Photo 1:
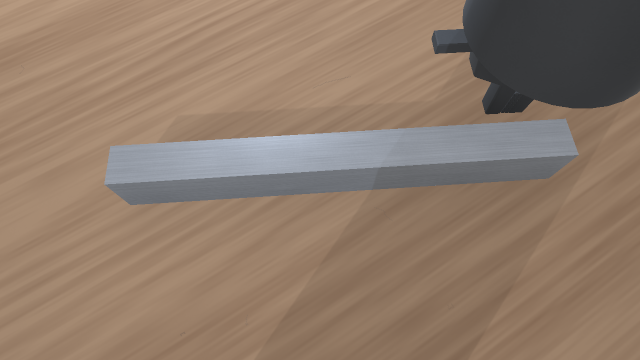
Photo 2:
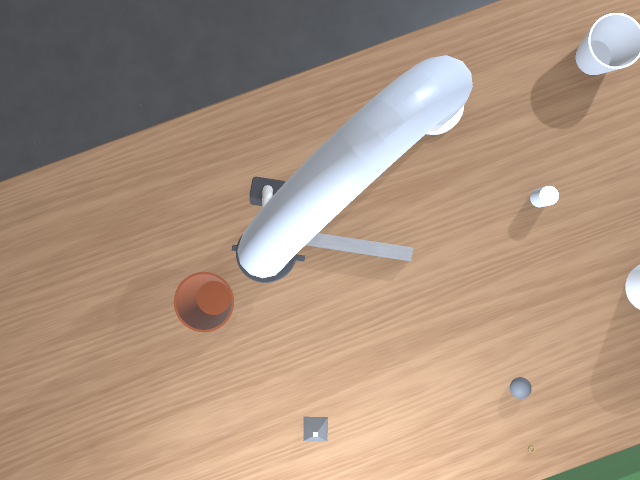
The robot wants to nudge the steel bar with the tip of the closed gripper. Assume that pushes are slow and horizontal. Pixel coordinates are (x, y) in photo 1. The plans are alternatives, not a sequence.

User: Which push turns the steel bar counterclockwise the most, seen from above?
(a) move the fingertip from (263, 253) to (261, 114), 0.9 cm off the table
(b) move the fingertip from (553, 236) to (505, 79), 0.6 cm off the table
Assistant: (b)
